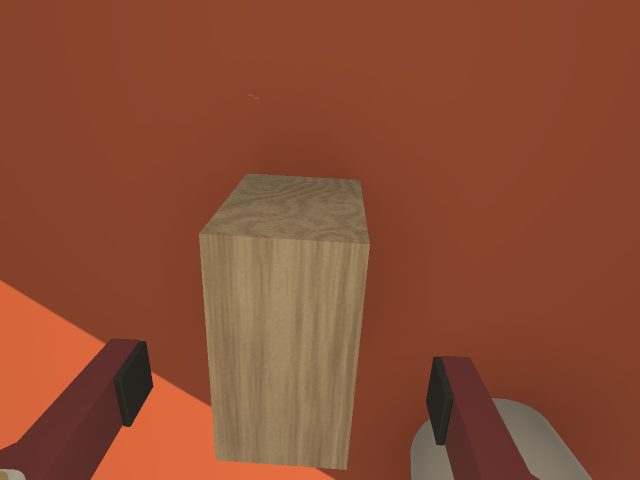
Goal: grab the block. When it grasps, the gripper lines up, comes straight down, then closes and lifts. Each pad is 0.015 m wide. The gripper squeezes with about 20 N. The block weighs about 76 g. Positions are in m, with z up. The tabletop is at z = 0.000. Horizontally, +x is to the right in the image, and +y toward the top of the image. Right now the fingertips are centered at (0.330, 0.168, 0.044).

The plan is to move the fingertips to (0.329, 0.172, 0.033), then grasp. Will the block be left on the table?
No

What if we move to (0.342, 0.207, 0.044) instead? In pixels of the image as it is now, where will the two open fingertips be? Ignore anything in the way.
(174, 229) and (500, 244)
